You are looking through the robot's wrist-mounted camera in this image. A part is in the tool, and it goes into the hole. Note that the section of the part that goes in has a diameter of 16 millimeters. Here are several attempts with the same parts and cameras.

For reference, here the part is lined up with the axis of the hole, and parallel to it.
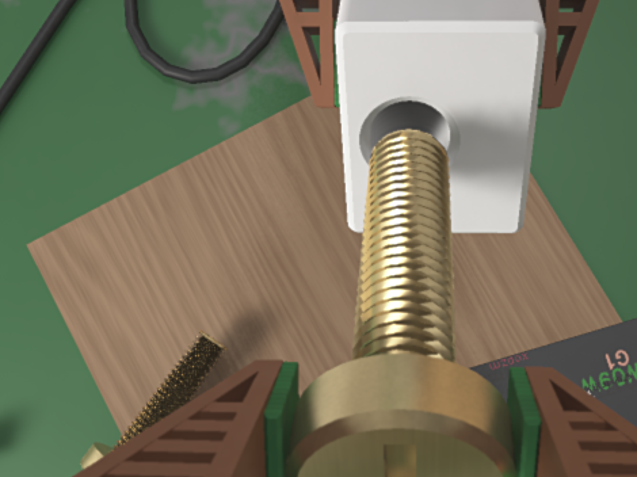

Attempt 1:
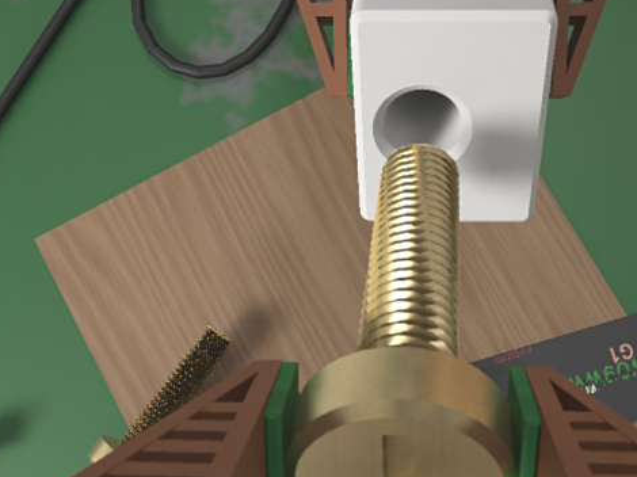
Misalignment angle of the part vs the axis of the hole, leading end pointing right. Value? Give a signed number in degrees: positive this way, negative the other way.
2
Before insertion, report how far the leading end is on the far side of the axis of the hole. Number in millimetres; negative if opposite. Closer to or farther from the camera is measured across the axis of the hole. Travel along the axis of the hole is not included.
3.8
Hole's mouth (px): [422, 130]
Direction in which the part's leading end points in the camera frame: [0.05, -0.65, 0.76]

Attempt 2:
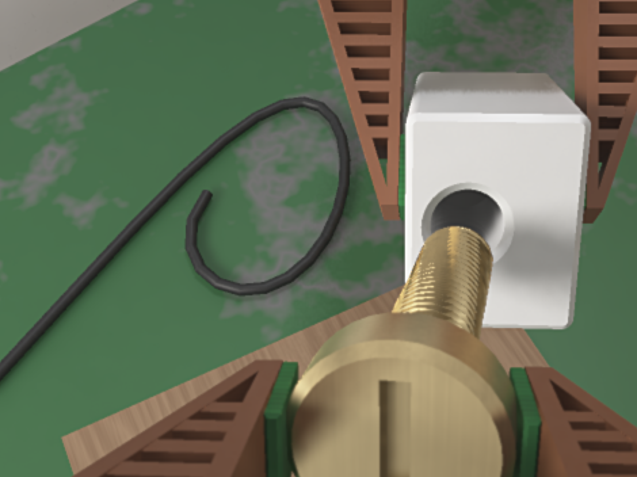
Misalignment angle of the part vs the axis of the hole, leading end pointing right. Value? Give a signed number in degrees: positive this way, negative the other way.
6
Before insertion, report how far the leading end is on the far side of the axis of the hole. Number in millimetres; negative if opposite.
3.8
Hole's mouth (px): [467, 228]
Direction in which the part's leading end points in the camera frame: [0.16, -0.38, 0.91]

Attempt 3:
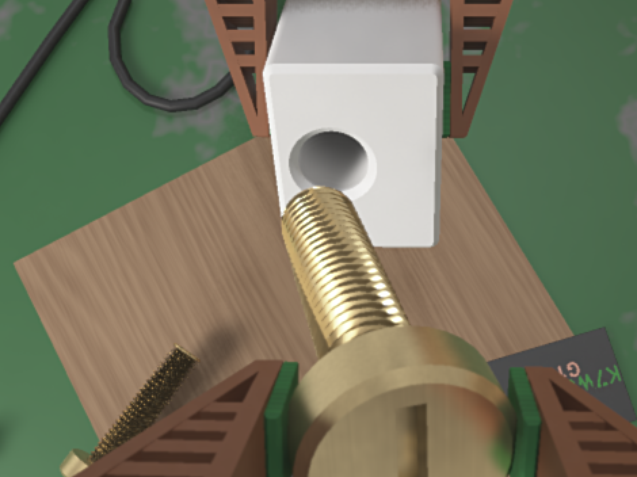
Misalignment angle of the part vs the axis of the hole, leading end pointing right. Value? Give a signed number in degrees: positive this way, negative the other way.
-13
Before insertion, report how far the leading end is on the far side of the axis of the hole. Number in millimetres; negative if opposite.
-4.2
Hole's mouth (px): [332, 166]
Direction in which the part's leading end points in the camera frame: [-0.24, -0.51, 0.83]

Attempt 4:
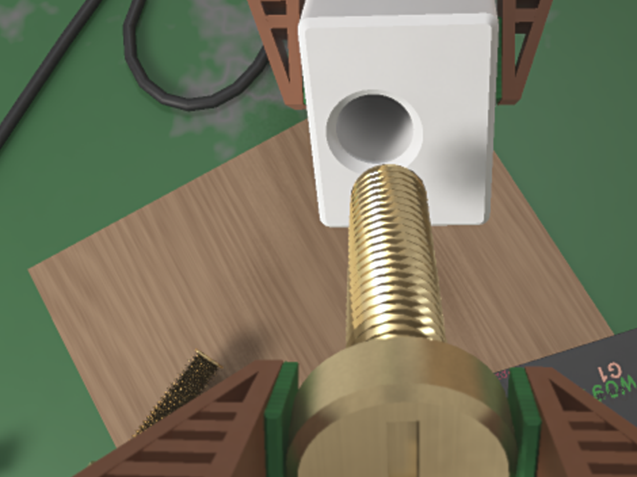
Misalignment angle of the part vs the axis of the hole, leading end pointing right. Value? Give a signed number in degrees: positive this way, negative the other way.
-3
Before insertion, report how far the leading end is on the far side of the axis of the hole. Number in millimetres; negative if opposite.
6.2
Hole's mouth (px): [374, 134]
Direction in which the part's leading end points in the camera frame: [-0.04, -0.59, 0.81]

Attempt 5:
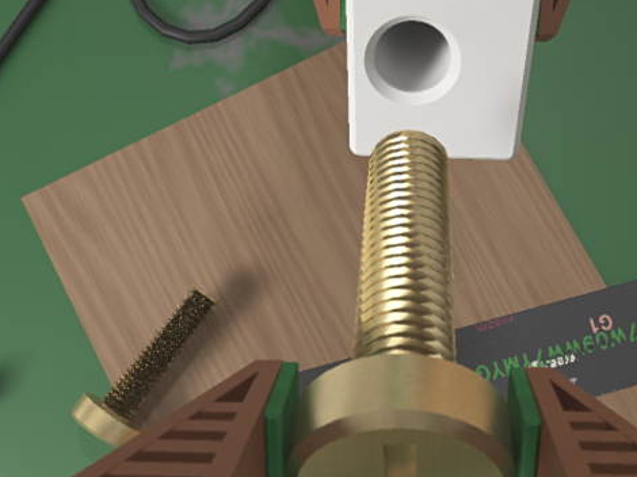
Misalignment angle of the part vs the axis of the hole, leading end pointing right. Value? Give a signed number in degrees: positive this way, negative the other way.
0
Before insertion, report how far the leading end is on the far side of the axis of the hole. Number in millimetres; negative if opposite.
8.4
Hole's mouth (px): [412, 62]
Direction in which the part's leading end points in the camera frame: [0.02, -0.69, 0.72]

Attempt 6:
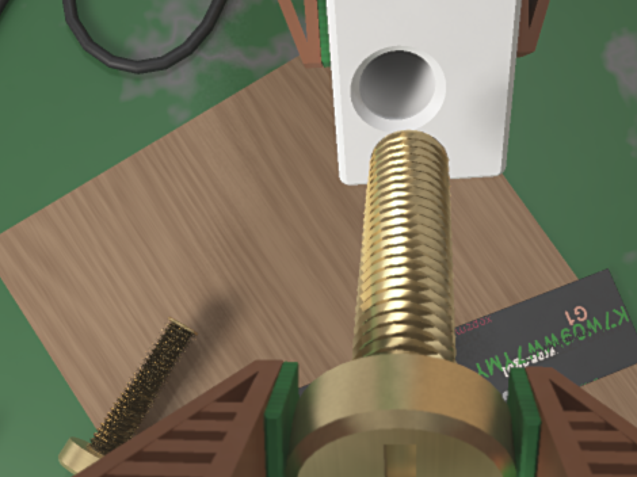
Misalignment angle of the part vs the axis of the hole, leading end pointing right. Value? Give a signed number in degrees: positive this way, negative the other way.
6
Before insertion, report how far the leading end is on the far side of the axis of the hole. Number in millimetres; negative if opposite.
3.1
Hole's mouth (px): [398, 90]
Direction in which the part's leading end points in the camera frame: [0.02, -0.69, 0.72]

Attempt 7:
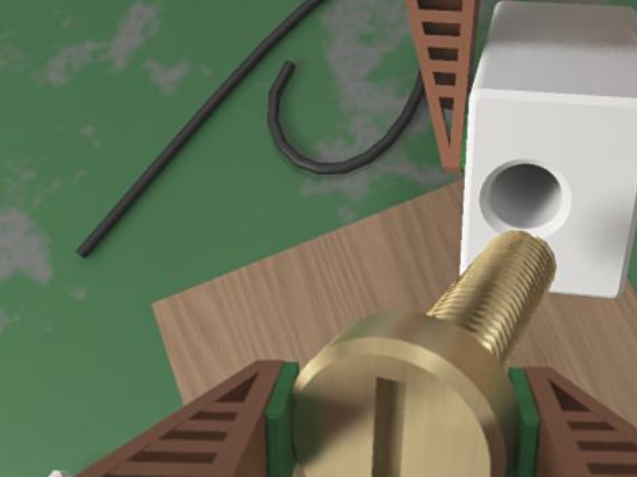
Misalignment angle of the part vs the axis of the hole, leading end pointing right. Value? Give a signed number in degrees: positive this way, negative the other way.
11
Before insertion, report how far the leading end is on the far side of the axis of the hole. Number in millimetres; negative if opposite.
4.5
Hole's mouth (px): [524, 201]
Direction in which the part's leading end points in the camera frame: [0.35, -0.36, 0.87]
